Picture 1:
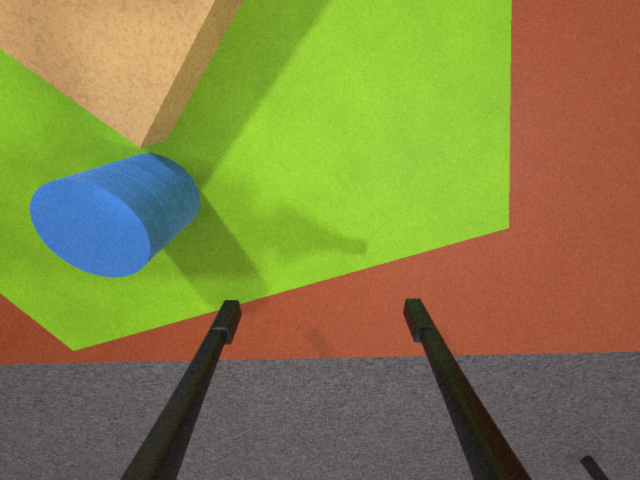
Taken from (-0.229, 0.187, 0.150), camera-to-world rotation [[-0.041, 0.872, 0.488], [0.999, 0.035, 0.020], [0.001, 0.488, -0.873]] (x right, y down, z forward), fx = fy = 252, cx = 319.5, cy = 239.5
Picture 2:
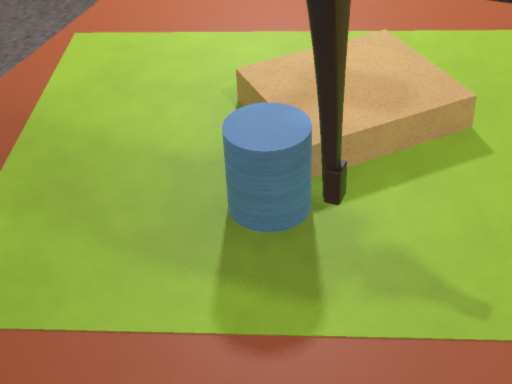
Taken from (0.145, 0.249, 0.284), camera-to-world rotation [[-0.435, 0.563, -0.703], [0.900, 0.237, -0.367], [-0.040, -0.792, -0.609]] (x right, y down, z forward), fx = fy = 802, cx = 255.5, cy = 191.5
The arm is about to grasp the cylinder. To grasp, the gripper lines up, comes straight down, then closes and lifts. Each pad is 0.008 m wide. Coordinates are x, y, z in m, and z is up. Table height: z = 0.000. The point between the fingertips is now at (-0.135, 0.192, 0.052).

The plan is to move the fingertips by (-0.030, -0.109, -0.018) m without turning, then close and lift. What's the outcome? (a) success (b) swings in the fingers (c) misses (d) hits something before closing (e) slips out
a
